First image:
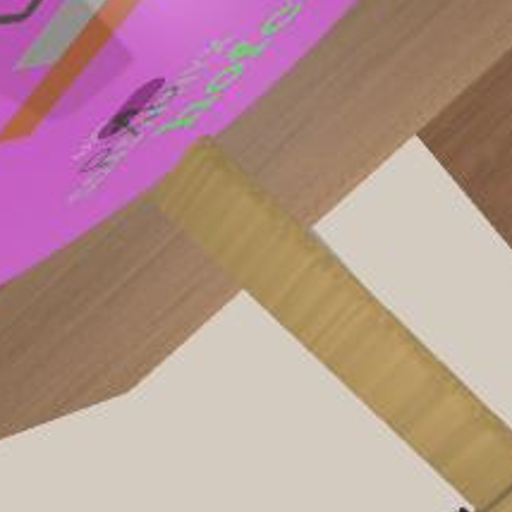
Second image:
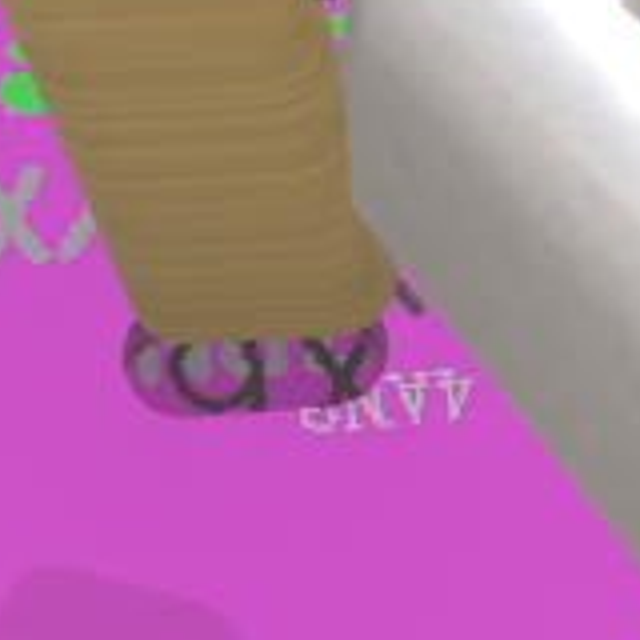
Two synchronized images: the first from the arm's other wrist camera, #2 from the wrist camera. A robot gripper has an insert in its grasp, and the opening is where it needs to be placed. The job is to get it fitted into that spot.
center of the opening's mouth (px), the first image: (131, 108)
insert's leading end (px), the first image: (181, 169)
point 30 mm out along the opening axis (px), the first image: (279, 289)
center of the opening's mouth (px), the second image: (255, 352)
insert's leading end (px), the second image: (261, 281)
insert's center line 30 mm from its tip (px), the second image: (176, 37)
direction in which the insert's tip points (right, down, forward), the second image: [0.14, 0.50, 0.85]
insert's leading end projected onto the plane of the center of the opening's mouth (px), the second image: (255, 349)
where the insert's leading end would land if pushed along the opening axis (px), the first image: (131, 108)
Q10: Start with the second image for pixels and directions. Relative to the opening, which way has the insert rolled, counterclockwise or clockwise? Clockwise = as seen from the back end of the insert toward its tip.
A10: clockwise
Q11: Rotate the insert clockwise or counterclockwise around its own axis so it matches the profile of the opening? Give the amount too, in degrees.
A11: counterclockwise, 5 degrees
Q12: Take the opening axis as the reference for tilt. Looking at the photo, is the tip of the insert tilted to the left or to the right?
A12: To the right.
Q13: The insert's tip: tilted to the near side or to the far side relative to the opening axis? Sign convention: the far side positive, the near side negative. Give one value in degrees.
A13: 1
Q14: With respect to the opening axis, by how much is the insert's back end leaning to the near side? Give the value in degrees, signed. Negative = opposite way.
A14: 1
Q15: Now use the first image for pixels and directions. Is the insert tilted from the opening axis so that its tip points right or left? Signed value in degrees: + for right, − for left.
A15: -7
